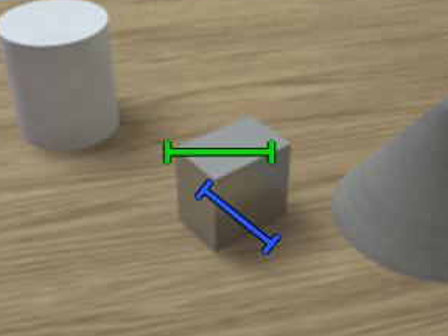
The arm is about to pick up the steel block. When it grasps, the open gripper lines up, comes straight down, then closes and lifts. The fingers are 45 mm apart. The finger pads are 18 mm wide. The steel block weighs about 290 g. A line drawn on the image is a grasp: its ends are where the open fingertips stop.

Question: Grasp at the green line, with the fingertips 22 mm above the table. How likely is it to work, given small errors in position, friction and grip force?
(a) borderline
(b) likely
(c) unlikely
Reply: c
